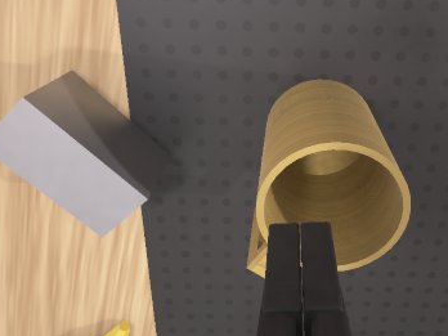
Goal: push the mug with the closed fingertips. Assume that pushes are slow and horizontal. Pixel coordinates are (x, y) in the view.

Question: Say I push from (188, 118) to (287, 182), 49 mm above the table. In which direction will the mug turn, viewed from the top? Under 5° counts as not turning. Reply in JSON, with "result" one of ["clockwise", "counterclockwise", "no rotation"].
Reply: {"result": "counterclockwise"}
